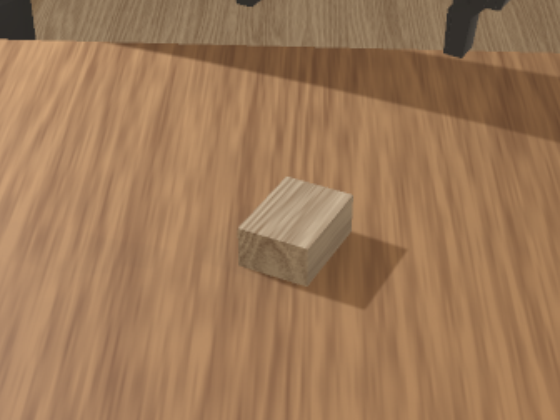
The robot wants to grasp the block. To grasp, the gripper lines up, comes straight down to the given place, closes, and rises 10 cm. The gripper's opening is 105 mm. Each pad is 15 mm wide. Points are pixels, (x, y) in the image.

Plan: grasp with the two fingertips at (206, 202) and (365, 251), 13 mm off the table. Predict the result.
It's held firmly, and lifts cleanly.
